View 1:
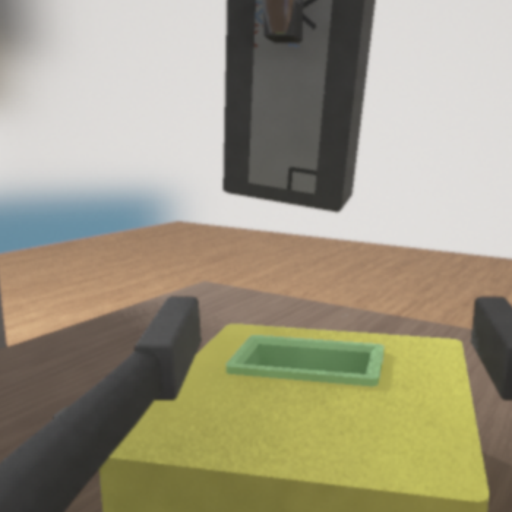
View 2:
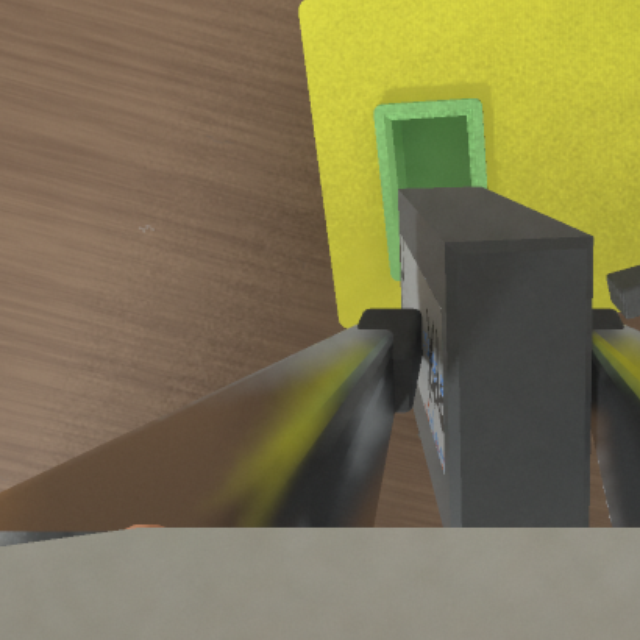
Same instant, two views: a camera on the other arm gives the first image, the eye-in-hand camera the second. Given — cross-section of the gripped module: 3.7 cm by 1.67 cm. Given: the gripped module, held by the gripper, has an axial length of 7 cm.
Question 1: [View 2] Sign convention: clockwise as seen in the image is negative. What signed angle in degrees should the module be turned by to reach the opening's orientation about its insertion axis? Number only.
3.7

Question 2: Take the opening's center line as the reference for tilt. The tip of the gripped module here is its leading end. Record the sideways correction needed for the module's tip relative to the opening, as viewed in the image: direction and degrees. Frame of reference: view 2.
Right, 10.1°

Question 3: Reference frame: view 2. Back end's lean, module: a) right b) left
a

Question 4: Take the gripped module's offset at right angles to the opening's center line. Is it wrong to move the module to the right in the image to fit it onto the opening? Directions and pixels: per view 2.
Yes

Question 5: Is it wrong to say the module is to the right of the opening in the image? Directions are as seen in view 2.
No

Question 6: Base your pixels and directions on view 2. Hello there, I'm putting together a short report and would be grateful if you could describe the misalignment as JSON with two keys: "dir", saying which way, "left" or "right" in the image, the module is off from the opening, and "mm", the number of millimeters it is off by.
{"dir": "right", "mm": 3.9}

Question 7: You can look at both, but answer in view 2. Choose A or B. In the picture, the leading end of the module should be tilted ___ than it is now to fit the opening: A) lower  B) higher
B

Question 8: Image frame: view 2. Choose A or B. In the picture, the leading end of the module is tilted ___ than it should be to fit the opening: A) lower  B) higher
A

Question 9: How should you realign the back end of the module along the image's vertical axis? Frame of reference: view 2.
Tilt it down

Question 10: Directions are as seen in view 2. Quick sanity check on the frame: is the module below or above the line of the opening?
Below
